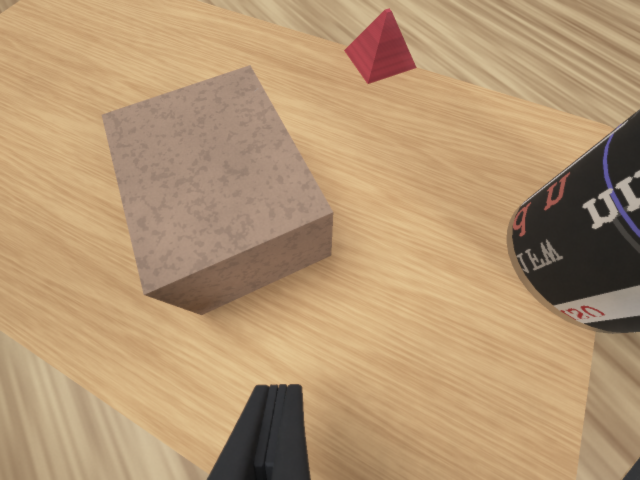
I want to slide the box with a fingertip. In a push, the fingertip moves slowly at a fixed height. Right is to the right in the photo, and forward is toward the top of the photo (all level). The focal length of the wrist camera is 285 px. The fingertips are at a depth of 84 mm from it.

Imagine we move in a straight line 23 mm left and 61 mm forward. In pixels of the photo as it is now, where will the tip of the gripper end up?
(226, 213)

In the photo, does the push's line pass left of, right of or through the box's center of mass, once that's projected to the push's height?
Through it

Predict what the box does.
It slides along with almost no turn.
